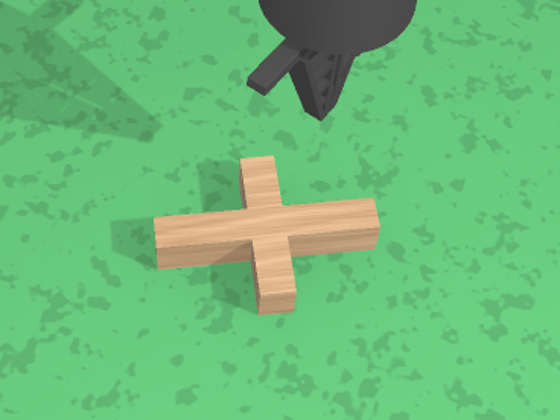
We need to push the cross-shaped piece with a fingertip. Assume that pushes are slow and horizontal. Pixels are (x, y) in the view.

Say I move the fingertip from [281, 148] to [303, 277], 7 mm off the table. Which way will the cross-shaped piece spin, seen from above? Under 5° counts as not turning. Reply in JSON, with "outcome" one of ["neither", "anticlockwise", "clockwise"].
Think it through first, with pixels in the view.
In the view, it goes mostly down.
The center of mass is at [266, 233]. Projected to the push's height, it's at [265, 237].
The push's line passes right of the center of mass.
Pushing down, right of the center of mass, turns it clockwise.
Answer: {"outcome": "clockwise"}
